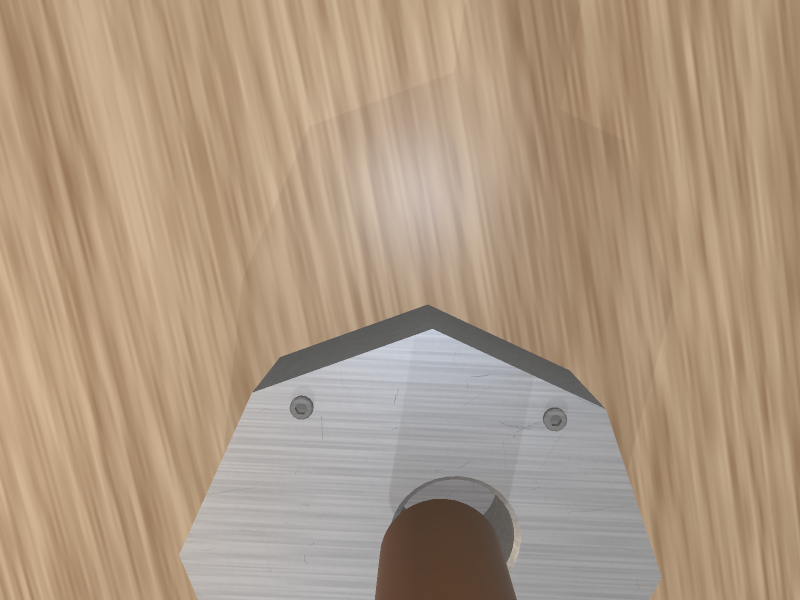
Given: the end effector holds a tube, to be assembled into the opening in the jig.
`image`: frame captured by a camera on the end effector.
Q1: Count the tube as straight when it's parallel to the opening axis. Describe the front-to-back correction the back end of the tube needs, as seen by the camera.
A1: Leaning away from the camera

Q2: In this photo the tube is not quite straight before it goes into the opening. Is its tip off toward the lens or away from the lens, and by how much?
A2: Away from the lens, 4.3°

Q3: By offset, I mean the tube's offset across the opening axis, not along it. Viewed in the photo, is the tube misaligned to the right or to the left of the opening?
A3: Left

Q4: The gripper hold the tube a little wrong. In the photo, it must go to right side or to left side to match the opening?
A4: Right side

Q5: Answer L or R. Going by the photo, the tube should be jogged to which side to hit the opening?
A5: R
